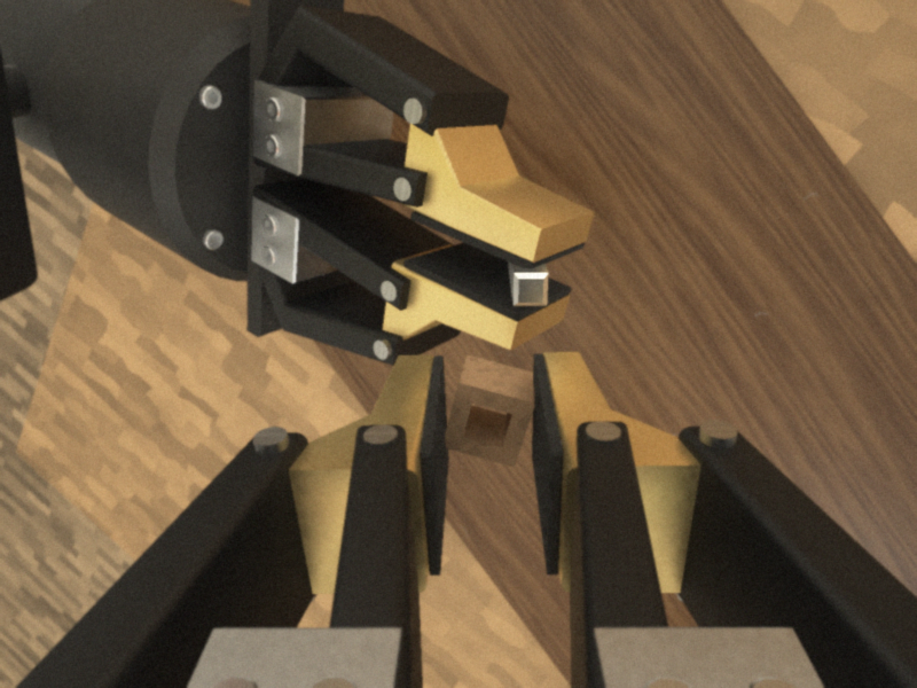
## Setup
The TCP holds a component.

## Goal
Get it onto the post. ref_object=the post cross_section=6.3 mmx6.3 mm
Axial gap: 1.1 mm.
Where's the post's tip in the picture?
(530, 290)
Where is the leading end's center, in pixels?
(493, 394)
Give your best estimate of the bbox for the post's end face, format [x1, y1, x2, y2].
[518, 278, 543, 302]
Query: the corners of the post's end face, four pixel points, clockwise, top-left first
(518, 278), (543, 278), (542, 302), (518, 302)
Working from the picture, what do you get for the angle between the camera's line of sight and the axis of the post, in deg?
17 deg
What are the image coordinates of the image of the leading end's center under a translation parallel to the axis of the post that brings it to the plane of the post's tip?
(493, 391)
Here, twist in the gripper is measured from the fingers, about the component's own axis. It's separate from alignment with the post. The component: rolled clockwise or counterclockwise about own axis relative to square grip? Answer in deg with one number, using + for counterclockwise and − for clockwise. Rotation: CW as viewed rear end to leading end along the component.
-15
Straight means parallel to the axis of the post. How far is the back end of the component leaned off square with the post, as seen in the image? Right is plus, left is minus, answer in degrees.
-6°
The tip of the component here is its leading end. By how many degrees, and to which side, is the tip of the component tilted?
6° to the right
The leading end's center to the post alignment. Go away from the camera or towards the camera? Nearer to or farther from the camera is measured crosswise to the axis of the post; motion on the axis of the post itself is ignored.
towards
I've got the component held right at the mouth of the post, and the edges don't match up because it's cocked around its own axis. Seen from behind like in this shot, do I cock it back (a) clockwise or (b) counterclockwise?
b
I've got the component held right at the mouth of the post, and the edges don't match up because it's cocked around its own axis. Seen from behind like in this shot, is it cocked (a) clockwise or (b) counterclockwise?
a
